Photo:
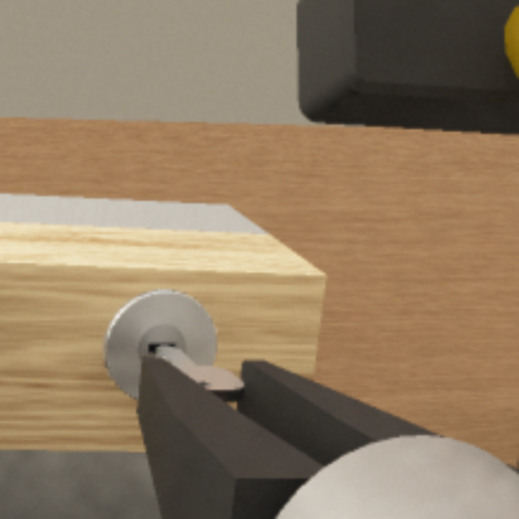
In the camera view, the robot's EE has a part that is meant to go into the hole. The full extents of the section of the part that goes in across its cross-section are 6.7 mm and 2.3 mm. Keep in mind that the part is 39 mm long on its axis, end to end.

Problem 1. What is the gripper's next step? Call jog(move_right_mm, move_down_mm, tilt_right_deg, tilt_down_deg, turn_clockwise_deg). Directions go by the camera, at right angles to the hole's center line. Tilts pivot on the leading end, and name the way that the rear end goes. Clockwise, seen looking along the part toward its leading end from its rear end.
jog(0.1, 0.0, 0, 0, 0)
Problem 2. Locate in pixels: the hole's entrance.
(162, 348)
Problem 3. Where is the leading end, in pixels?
(163, 350)
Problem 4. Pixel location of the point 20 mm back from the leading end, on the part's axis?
(186, 372)
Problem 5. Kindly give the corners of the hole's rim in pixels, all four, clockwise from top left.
(149, 342), (176, 343), (174, 353), (147, 353)
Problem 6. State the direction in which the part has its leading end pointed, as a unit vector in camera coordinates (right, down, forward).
[-0.27, -0.28, 0.92]
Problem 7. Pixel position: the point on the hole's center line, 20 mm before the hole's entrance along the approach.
(184, 370)
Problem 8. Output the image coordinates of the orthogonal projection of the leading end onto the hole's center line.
(164, 350)
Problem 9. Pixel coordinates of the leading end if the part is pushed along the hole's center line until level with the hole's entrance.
(161, 348)
